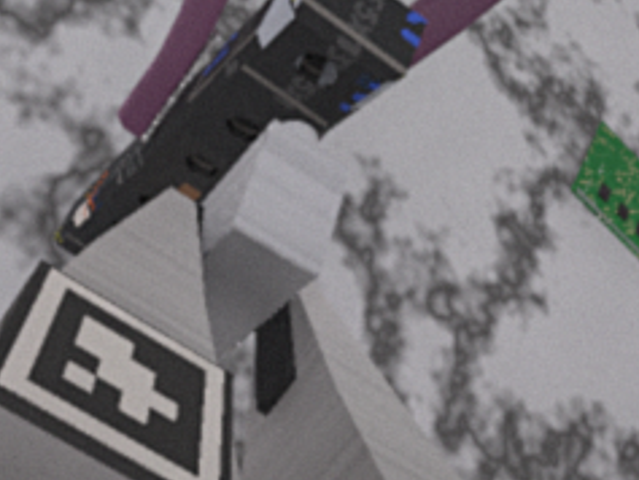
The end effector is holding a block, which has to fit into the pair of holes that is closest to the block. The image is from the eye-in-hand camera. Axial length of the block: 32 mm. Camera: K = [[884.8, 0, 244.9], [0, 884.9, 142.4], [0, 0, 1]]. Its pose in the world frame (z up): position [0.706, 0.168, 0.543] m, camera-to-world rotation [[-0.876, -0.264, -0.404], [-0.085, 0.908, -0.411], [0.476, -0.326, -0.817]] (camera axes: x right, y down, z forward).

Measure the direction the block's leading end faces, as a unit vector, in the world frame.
[-0.36, -0.90, -0.24]
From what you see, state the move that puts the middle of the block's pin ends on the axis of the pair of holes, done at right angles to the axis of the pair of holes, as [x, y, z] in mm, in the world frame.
[2.5, -0.9, -1.1]
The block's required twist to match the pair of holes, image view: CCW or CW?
CW
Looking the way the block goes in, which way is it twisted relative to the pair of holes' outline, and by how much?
Counterclockwise, 3.8°
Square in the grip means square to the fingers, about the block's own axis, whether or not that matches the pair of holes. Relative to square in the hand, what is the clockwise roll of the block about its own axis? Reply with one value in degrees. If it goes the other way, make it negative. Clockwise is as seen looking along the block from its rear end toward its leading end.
-1.3
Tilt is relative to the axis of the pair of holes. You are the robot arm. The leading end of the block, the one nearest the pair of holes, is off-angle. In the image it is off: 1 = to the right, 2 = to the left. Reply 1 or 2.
2
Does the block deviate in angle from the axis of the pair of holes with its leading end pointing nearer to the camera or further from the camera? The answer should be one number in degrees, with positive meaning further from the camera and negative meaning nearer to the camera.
11.9
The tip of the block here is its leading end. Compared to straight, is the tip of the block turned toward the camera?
No
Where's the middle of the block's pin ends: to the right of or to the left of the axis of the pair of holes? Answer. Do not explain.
Right
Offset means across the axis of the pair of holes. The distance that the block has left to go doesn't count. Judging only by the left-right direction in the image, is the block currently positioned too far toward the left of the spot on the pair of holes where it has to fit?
No
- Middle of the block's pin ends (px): [258, 179]
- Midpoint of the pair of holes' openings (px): [277, 102]
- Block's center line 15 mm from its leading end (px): [233, 241]
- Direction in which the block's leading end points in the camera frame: [0.28, -0.65, 0.71]
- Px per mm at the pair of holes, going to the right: 5.4
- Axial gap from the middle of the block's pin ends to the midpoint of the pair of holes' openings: 17.1 mm
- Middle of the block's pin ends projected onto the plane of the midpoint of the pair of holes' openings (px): [291, 108]
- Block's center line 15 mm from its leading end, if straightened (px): [225, 248]
